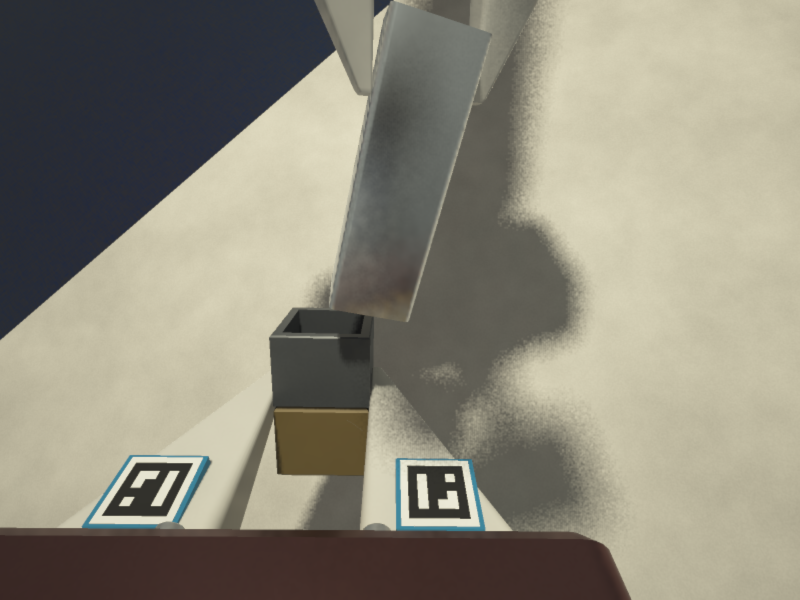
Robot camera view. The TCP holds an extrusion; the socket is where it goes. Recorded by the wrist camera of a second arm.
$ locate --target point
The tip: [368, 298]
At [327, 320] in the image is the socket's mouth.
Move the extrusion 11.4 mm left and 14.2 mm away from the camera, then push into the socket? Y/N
No. Tilt the extrusion's rear end 11° left and 9° away from the camera, pivoting on its tip. Turn it 6° clockwise, as seen from its rear end. Then make that move, and slide it straight in.
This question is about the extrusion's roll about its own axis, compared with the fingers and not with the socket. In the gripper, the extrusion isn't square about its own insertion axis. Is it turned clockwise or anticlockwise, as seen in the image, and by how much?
clockwise, 9°
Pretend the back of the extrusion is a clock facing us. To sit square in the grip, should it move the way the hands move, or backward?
It should move backward, 9°.
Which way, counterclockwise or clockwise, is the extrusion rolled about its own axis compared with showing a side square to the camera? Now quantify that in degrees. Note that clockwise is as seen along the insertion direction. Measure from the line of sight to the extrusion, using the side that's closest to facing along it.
8° counterclockwise
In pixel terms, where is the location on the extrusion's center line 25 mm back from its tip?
[390, 205]
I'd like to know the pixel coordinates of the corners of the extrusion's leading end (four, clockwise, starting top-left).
[331, 277], [400, 290], [409, 322], [328, 308]
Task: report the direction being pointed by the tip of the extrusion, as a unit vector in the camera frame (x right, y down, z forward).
[-0.25, 0.89, 0.39]
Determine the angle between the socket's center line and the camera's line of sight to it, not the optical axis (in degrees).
71
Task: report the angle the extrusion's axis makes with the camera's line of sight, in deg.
66
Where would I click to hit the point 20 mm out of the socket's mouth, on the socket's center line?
[326, 254]
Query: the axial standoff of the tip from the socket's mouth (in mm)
10.8
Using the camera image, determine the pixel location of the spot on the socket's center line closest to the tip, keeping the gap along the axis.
[326, 285]
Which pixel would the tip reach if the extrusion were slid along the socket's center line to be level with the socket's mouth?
[367, 337]
